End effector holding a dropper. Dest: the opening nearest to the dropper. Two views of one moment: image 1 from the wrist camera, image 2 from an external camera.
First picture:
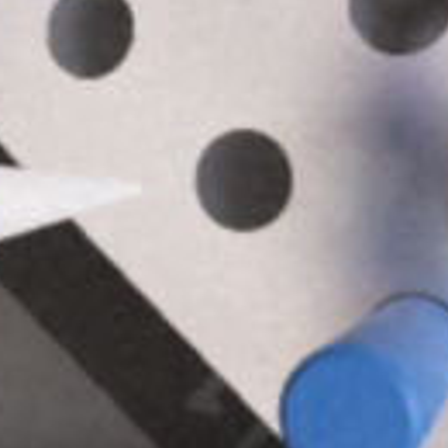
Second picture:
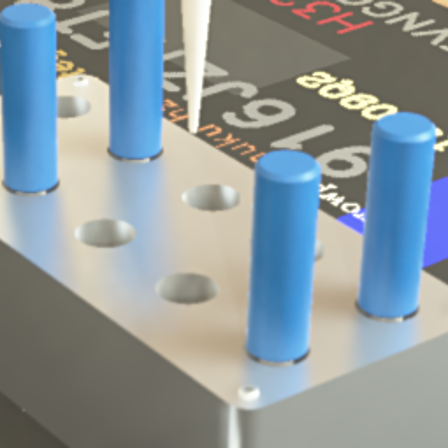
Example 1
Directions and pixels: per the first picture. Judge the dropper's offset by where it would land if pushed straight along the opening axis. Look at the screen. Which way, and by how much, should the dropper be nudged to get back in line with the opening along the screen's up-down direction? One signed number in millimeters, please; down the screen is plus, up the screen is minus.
-0.8 mm
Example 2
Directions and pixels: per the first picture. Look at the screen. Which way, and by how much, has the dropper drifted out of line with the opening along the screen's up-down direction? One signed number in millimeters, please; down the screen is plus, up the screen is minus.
+0.8 mm
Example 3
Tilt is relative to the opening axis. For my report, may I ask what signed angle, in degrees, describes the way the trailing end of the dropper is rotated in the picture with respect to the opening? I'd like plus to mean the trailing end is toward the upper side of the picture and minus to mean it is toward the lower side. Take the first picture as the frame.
-2°
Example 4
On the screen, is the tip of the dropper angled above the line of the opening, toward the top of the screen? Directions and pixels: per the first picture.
Yes
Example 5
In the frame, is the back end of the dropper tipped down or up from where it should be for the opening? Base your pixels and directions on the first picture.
down
